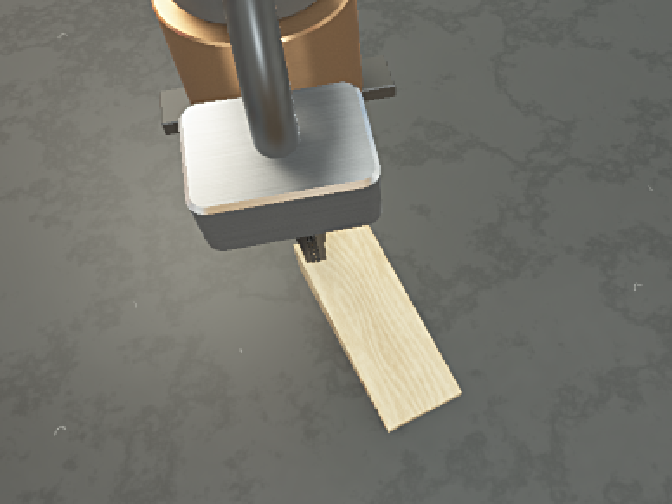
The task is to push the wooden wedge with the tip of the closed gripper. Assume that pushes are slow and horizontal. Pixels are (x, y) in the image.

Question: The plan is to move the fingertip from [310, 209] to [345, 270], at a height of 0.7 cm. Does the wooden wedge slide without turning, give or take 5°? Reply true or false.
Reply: true
